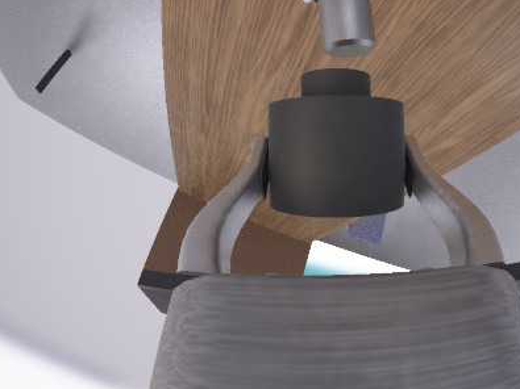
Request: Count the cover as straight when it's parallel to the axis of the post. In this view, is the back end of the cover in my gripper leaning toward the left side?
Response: Yes
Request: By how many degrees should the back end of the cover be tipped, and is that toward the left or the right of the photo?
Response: 4°, toward the right.
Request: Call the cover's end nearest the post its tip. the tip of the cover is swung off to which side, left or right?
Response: right
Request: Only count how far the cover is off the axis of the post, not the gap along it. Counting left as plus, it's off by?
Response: 7.0 mm
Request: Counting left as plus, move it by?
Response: -7.0 mm
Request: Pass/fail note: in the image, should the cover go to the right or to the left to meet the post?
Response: To the right
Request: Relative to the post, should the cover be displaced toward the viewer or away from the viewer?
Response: Away from the viewer
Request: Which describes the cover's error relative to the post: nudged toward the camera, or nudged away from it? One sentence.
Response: It's nudged toward the camera.
